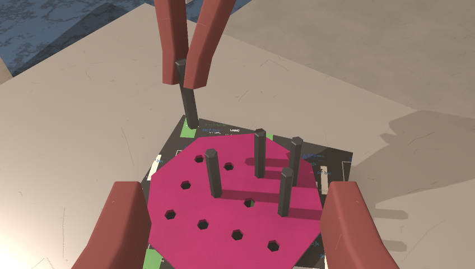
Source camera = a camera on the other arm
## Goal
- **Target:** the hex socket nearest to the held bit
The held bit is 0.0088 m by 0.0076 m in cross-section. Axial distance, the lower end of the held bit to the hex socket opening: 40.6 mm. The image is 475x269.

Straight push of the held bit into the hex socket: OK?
Yes. It's lined up and straight, so slide it straight in.
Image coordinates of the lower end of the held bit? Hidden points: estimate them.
[193, 126]
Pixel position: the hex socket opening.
[199, 158]
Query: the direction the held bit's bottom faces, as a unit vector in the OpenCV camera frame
[0.04, 0.68, 0.74]
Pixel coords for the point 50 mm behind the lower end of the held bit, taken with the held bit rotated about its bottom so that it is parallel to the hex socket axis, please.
[184, 74]
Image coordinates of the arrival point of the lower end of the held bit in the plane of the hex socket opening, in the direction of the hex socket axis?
[199, 158]
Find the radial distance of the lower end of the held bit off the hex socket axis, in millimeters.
0 mm
